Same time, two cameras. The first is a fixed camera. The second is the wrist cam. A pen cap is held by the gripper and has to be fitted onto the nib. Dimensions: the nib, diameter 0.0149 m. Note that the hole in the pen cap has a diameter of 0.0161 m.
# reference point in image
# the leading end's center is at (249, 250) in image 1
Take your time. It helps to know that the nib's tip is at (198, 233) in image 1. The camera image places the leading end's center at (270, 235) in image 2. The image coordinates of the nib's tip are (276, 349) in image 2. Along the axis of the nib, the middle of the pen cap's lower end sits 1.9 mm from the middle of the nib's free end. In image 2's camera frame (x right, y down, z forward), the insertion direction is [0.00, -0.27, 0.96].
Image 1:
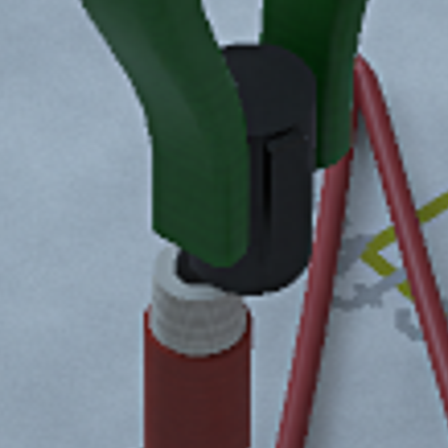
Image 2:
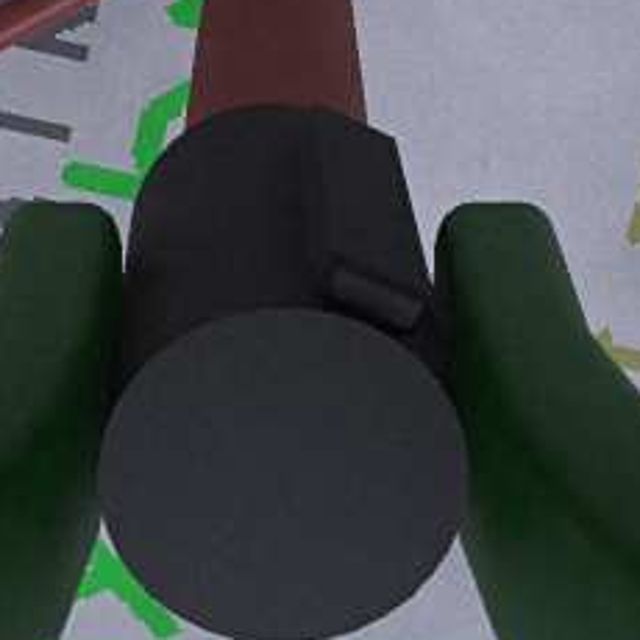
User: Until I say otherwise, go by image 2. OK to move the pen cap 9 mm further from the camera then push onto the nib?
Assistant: Yes. It's already straight, so go ahead.
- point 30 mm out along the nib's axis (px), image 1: (199, 89)
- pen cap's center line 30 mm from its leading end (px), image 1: (251, 108)
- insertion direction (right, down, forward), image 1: [0.02, 0.76, 0.65]
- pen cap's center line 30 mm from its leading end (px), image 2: (281, 442)
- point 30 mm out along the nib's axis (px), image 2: (275, 583)
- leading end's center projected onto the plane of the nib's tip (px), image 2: (270, 225)
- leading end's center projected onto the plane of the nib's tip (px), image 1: (248, 259)

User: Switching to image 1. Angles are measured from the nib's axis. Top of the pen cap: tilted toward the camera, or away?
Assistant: Toward
